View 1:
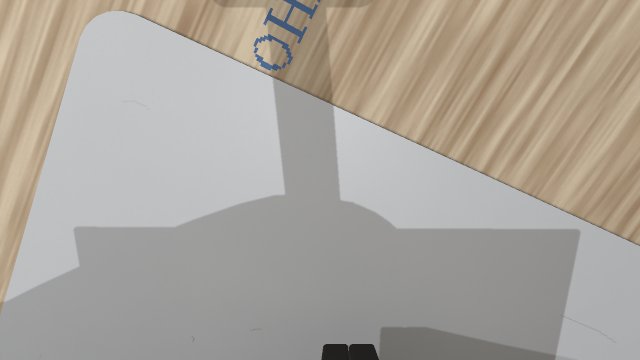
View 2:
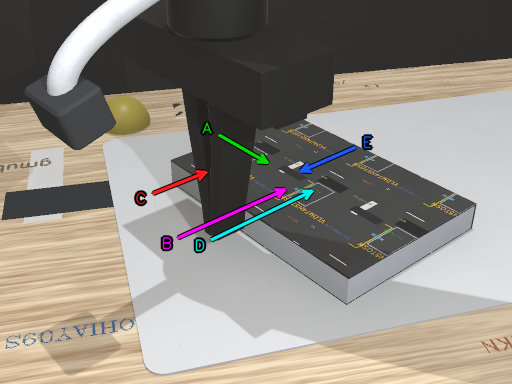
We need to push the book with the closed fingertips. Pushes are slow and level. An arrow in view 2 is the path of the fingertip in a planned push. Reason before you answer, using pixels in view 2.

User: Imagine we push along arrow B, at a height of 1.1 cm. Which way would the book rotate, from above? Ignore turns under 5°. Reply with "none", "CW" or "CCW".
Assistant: Center of mass: (314, 192)
Path: (178, 237) to (284, 190)
Looking along the push, its line passes 1.6 cm left of the center of mass.
Pushing on the left turns it clockwise.
Answer: CW
